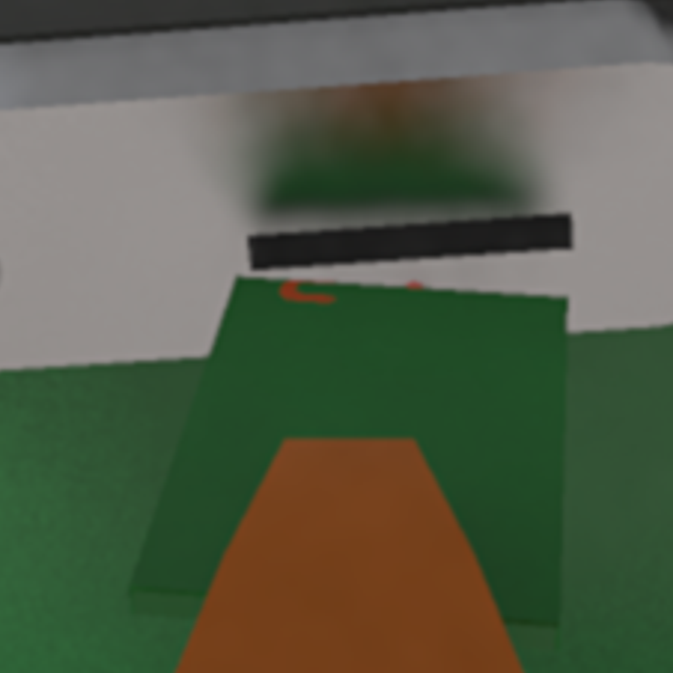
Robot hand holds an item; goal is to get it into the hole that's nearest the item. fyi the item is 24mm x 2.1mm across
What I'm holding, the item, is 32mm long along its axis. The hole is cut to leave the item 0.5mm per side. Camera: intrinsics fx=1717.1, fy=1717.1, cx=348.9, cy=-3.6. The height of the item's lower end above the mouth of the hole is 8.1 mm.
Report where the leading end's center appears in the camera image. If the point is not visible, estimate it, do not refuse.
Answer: (400, 296)

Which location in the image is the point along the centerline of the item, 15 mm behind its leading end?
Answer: (376, 427)

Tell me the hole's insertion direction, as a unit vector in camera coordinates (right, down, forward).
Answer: [0.02, -0.27, 0.96]

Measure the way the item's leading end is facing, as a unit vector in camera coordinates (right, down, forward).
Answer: [0.13, -0.40, 0.91]

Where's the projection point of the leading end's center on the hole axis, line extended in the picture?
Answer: (411, 288)

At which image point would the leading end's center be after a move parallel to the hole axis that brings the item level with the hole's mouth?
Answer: (400, 250)

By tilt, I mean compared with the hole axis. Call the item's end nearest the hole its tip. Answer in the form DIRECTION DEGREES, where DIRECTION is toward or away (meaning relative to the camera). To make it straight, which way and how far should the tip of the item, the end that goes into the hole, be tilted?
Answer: away 8

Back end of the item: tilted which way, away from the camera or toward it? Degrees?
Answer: Away from the camera, 8°

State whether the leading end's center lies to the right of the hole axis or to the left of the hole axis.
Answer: Left

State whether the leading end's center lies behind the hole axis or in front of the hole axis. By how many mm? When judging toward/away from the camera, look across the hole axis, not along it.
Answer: Behind, 0.7 mm

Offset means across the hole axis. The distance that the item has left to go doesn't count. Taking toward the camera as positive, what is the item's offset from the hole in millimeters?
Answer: -0.7 mm

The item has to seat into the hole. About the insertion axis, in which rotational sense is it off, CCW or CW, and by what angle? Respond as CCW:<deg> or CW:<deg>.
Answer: CW:5

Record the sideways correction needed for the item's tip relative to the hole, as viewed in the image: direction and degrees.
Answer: Left, 6°

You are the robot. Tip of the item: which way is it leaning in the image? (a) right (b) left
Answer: a
